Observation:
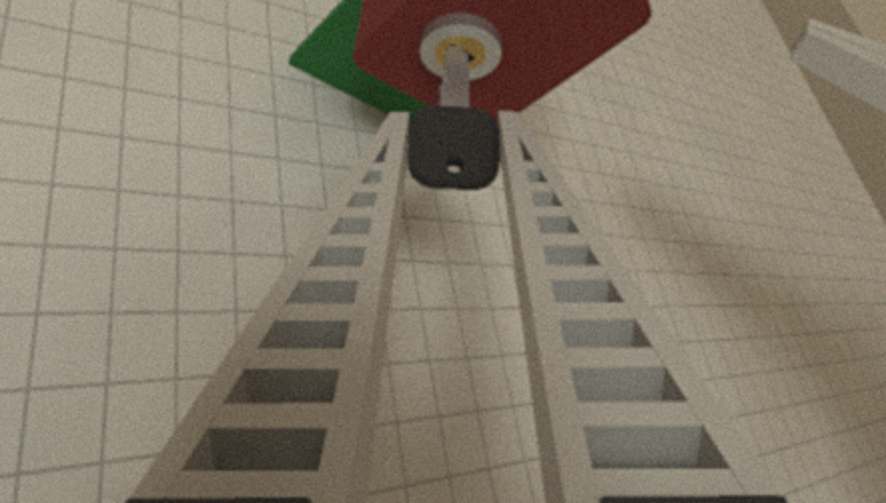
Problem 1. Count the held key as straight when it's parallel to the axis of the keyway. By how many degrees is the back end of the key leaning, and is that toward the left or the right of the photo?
2°, toward the right.
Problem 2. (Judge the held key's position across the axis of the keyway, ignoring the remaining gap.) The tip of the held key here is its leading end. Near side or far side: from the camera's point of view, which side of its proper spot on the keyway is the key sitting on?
Near side
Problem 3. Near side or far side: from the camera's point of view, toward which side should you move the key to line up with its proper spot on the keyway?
Far side
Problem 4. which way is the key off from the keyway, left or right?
left
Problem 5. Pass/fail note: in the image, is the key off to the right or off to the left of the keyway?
Off to the left
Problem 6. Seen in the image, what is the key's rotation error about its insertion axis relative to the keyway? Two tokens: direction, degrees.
anticlockwise 34
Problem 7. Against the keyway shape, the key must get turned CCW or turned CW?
CW
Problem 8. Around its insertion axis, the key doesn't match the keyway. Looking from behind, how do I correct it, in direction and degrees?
Clockwise by 34°
